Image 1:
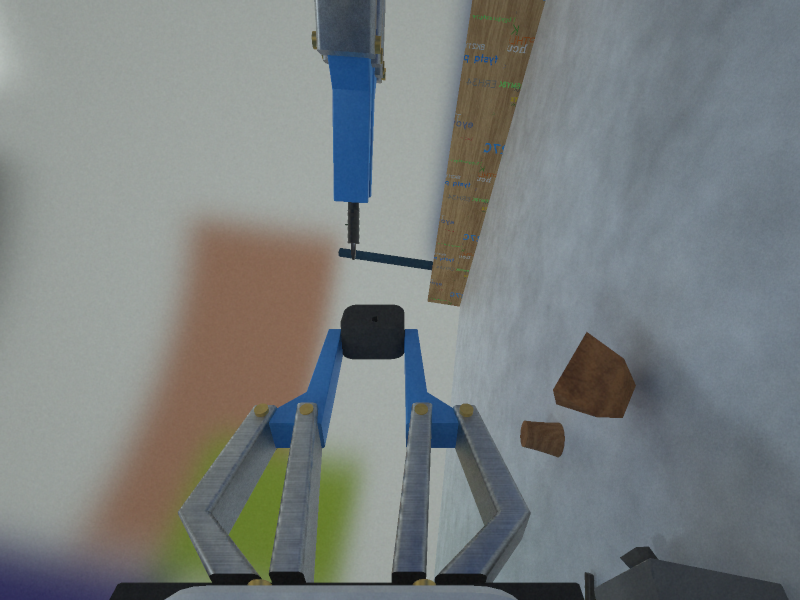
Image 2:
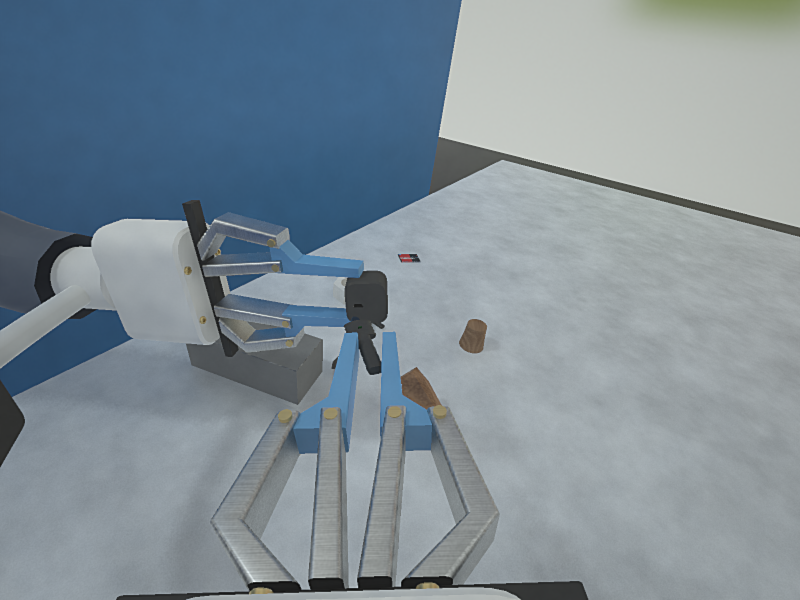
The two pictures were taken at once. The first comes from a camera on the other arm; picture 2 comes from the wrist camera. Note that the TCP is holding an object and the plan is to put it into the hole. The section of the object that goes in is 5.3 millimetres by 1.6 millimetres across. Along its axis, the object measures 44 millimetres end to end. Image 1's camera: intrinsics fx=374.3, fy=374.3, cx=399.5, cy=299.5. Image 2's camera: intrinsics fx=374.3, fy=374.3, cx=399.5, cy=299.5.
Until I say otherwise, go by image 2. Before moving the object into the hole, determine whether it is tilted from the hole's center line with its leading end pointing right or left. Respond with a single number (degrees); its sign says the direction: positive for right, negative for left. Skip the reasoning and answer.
-17
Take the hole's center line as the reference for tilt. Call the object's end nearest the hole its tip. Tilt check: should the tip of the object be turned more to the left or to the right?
right
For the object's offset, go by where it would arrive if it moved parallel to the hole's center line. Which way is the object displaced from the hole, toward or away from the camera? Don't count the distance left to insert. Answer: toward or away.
toward
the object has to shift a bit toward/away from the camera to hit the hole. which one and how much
away, 8.1 mm
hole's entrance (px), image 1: [374, 318]
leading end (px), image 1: [353, 260]
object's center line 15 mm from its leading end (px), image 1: [353, 223]
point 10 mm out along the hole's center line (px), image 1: [374, 297]
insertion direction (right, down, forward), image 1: [0.00, 0.92, 0.39]
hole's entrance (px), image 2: [358, 305]
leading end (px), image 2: [354, 317]
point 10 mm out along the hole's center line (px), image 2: [356, 314]
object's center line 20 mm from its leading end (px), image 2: [363, 338]
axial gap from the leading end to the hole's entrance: 26.5 mm
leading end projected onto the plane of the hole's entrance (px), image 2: [358, 293]
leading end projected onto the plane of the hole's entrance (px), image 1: [356, 318]
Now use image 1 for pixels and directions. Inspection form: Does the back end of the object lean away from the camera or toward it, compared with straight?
The back end leans 16° away from the camera.
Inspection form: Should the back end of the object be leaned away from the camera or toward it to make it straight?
The back end should be leaned 16° toward the camera.
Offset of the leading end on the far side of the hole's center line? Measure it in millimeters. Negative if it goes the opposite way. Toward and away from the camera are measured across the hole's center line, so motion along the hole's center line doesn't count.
1.5
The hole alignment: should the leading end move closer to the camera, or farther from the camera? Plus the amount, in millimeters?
1.5 mm closer
